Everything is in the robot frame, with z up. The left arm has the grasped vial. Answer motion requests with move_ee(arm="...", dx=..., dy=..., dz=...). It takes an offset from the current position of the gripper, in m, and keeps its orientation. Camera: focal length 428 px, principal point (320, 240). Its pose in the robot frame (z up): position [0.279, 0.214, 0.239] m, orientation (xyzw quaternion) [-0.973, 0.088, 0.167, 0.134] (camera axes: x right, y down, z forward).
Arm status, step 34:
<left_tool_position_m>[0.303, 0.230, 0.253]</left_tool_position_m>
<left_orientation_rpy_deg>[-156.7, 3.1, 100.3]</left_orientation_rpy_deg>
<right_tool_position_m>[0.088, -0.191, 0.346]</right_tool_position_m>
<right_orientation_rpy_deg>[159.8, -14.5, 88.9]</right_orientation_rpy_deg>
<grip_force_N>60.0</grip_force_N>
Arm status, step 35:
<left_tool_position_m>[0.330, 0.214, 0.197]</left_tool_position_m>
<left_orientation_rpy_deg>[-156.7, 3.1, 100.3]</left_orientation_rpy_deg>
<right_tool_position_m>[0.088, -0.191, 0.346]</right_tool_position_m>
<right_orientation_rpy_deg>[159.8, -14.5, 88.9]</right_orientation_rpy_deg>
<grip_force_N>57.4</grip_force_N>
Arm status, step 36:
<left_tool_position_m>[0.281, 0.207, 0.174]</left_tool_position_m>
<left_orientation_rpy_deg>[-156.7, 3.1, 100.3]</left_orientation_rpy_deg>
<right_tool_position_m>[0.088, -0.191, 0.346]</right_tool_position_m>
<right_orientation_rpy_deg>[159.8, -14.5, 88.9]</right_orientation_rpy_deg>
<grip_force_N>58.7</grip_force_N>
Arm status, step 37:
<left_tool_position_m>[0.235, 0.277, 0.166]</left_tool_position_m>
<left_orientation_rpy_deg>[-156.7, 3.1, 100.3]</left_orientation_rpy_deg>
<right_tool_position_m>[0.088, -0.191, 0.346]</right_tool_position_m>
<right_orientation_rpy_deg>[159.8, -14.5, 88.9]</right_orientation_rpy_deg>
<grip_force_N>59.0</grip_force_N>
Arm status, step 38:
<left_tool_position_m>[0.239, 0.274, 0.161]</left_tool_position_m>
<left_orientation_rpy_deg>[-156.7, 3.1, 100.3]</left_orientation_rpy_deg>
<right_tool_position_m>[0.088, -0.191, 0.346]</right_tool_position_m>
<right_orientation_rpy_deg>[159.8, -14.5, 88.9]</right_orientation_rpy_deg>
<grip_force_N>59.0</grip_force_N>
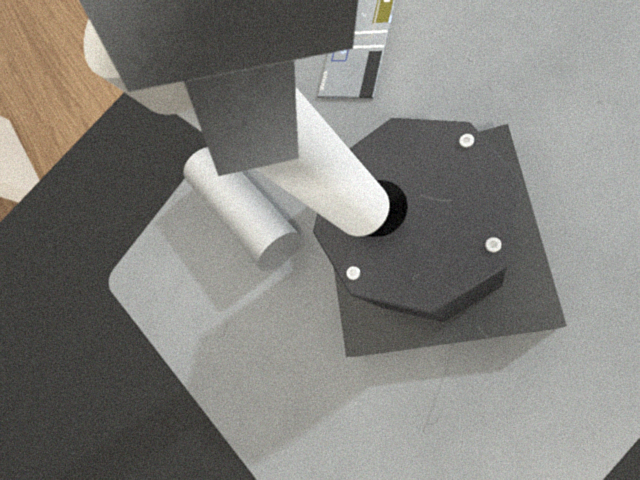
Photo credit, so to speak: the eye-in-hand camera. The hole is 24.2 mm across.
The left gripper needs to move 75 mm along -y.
move_ee(arm="left", dx=0.000, dy=-0.075, dz=0.000)

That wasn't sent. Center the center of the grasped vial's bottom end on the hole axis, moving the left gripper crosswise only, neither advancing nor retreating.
move_ee(arm="left", dx=0.004, dy=0.002, dz=0.000)
